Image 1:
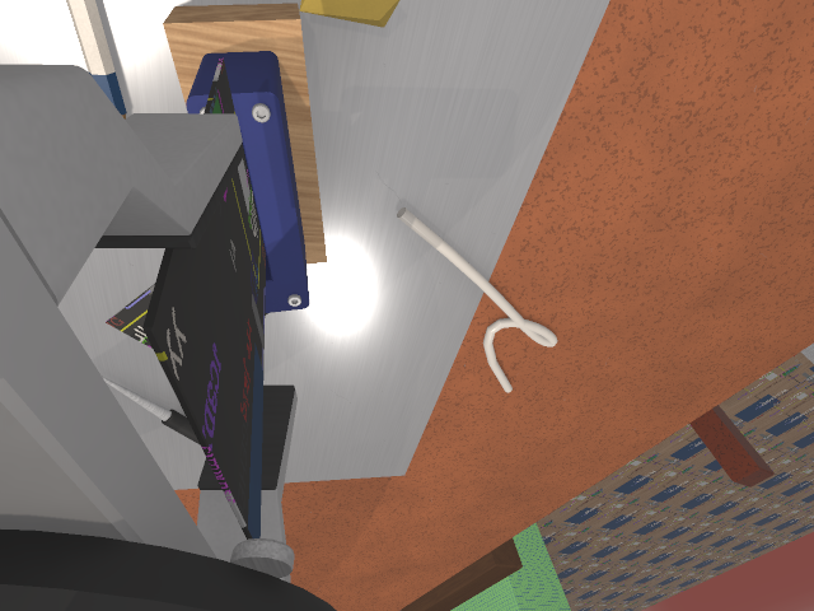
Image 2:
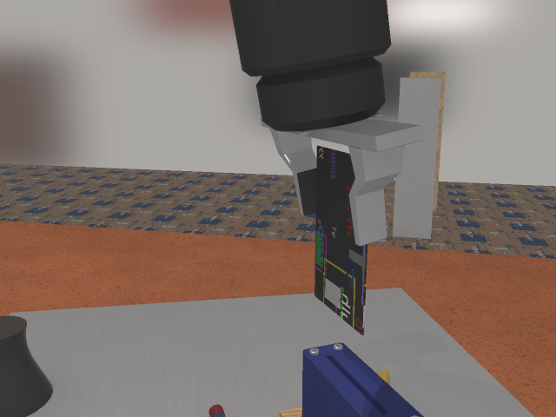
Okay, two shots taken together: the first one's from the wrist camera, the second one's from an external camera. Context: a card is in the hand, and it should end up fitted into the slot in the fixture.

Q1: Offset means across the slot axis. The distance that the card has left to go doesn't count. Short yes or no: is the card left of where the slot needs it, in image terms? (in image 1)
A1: Yes

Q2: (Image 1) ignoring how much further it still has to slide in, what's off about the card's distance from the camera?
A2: it's too close

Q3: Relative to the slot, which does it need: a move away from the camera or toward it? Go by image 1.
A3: away

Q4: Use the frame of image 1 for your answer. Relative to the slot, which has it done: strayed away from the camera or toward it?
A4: toward
